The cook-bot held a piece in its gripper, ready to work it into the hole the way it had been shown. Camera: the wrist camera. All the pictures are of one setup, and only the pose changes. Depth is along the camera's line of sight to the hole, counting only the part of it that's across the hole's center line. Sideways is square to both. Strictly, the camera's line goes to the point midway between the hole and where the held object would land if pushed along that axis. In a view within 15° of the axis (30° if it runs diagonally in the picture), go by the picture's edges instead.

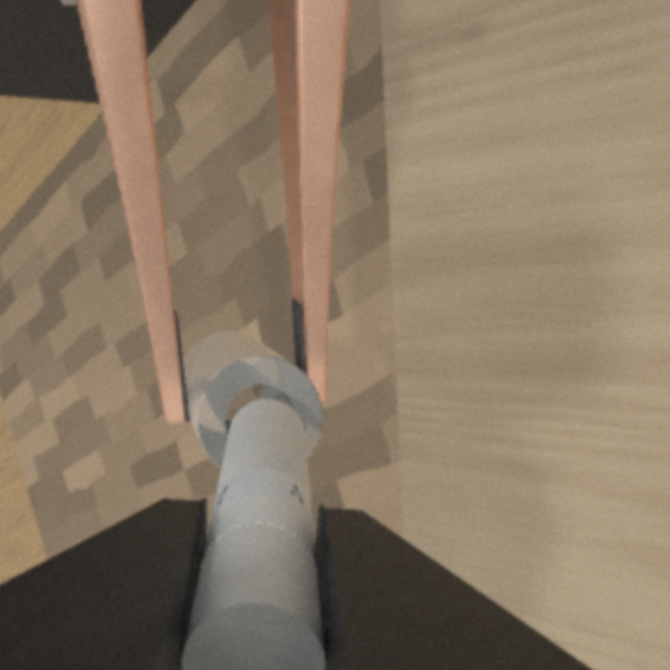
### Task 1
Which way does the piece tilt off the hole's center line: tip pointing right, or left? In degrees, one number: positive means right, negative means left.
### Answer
10
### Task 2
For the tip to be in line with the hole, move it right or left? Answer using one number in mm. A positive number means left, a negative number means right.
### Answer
-1.6
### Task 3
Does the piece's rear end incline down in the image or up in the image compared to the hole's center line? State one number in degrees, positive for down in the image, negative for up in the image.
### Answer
4
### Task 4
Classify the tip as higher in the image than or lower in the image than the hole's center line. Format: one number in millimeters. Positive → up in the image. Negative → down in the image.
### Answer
0.2
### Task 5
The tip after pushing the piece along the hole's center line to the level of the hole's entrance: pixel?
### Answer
[254, 419]
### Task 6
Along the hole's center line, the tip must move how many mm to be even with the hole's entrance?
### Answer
Hard to tell from nearly end-on: roughly 11 to 35 mm. A side view would help.

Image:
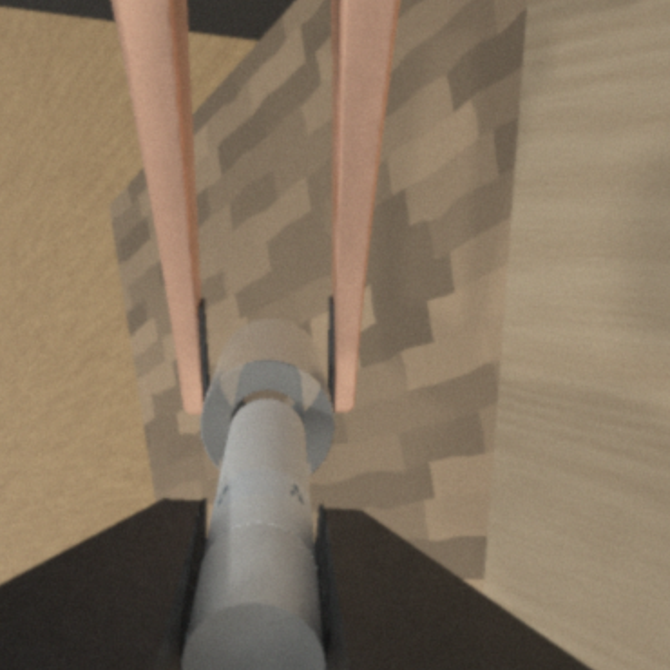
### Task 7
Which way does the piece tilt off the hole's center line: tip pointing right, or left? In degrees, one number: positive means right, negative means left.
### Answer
0
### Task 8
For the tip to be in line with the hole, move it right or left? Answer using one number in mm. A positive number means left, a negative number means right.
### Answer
0.0
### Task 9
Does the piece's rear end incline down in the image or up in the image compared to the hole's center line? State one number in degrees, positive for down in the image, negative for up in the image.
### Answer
0
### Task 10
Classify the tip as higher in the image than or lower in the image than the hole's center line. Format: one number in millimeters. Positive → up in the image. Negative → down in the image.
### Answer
0.0
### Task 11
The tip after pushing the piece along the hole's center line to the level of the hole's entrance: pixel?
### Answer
[267, 427]
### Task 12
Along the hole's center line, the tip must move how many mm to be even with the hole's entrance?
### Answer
Hard to tell from nearly end-on: roughly 0 to 22 mm. A side view would help.

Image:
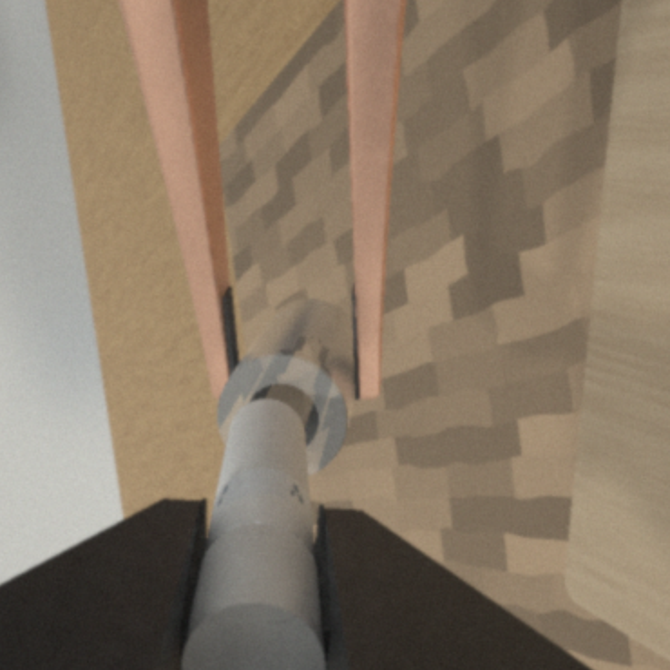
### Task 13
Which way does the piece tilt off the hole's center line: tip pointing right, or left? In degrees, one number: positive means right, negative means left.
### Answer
-5
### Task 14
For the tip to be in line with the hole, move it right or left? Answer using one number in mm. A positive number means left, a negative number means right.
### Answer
-1.7
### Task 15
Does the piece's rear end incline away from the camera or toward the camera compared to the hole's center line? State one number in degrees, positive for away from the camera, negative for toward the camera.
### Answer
-7
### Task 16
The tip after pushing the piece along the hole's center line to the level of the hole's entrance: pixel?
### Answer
[274, 418]
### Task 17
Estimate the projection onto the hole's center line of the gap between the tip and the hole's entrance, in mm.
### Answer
11.5 mm

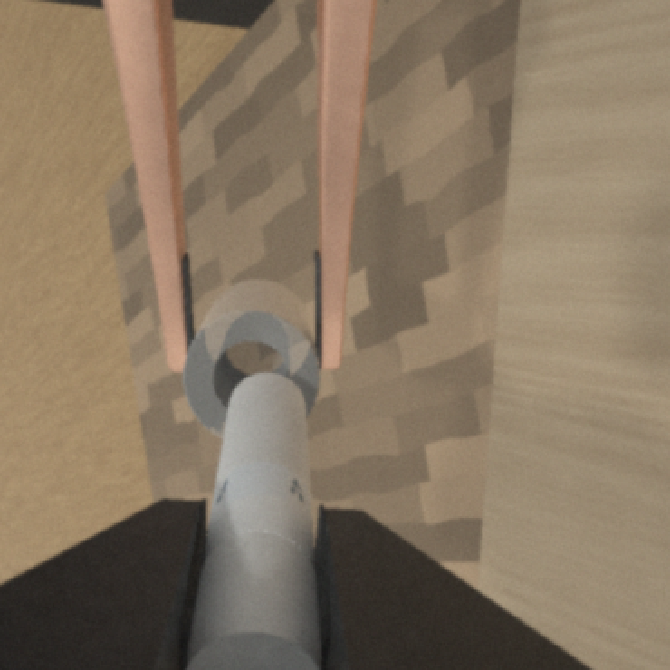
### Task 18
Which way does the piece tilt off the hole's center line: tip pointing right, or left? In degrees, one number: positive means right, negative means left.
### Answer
0
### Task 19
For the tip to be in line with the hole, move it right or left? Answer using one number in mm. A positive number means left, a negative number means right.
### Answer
3.5
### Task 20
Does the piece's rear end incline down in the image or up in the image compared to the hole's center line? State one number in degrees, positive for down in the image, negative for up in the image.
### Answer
5
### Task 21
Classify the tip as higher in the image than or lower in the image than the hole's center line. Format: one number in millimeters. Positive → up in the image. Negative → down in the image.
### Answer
-4.8
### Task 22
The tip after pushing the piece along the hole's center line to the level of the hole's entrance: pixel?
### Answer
[267, 400]
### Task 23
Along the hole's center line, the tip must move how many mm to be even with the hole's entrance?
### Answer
Hard to tell from nearly end-on: roughly 0 to 22 mm. A side view would help.

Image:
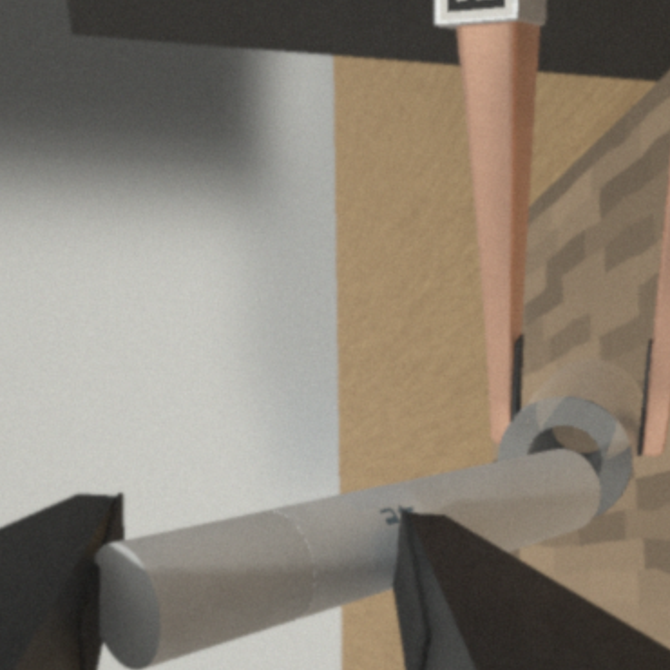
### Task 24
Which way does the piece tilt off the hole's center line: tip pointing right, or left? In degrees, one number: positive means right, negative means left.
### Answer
26
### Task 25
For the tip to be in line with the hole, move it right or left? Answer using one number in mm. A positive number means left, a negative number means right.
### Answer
3.8
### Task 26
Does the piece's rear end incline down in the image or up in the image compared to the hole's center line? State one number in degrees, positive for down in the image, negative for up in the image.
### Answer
-3
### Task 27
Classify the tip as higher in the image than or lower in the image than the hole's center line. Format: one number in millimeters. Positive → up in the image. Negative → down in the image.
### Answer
2.0
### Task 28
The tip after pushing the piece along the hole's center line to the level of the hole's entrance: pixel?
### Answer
[581, 454]
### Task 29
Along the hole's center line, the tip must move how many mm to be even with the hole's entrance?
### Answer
Hard to tell from nearly end-on: roughly 23 to 47 mm. A side view would help.

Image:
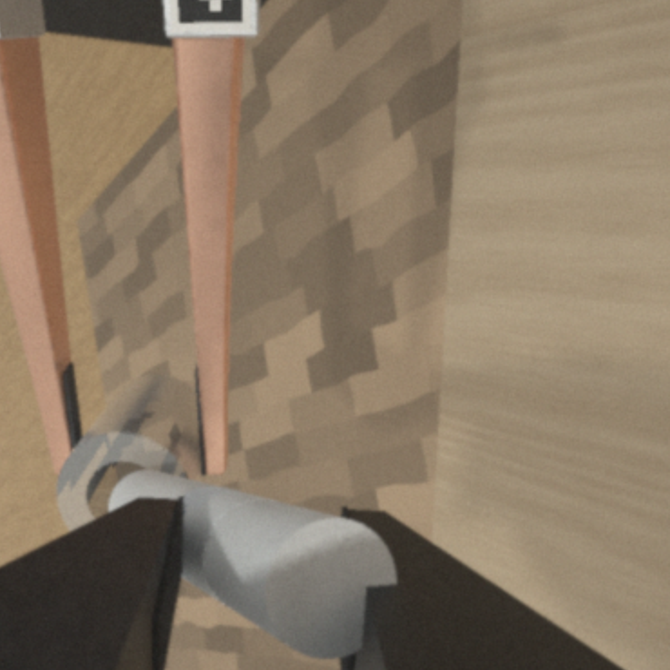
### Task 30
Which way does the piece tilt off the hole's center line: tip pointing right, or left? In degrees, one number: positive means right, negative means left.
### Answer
-12
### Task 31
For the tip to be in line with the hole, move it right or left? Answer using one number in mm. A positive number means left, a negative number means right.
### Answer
5.2
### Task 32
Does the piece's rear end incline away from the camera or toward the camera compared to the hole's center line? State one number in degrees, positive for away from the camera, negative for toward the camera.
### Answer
-21
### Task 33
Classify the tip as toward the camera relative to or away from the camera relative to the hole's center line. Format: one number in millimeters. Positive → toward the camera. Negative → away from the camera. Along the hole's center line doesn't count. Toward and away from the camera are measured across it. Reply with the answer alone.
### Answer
3.0
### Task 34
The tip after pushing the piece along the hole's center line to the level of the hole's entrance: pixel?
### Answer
[151, 495]
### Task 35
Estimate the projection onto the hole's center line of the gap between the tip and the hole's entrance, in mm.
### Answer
8.1 mm

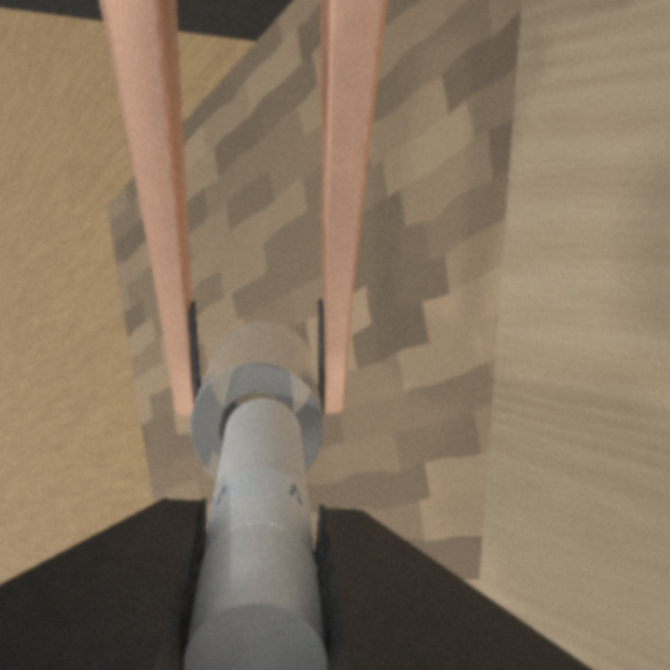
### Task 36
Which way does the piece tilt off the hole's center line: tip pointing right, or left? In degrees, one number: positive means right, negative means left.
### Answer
-1
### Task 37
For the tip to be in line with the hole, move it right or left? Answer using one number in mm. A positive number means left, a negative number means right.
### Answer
1.6
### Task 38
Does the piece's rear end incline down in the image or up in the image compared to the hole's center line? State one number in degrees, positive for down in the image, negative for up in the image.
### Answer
0
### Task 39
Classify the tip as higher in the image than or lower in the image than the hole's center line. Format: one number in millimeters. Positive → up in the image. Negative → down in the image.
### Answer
1.1
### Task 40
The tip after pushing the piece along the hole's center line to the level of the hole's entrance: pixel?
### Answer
[263, 424]
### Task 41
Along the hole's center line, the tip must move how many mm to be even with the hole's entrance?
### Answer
Hard to tell from nearly end-on: roughly 1 to 23 mm. A side view would help.

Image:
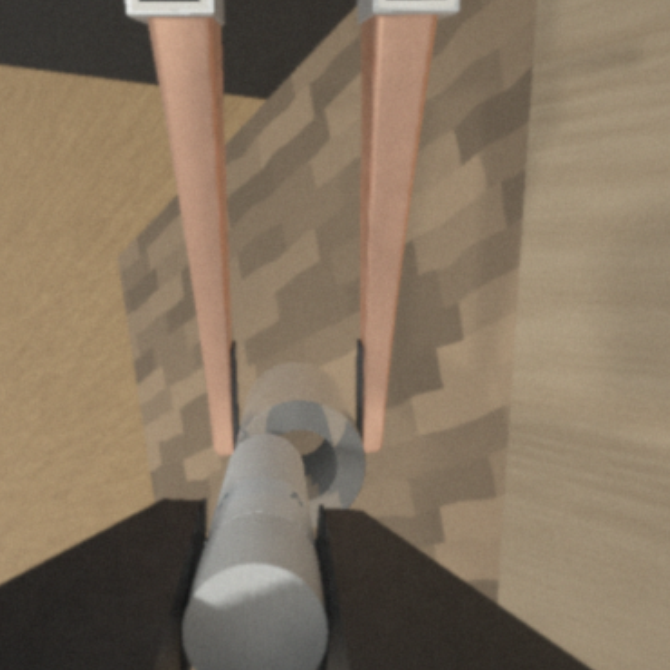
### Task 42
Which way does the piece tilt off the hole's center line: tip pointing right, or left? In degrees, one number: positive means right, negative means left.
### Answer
0
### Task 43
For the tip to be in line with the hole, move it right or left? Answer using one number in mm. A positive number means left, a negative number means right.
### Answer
-7.7
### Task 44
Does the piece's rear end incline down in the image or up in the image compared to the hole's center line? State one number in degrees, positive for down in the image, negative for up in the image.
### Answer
-4
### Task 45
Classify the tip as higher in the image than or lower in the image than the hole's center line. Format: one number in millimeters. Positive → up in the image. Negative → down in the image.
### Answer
1.1
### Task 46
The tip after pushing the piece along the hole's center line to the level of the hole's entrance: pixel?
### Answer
[266, 461]
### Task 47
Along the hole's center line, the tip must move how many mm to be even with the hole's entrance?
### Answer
Hard to tell from nearly end-on: roughly 0 to 23 mm. A side view would help.
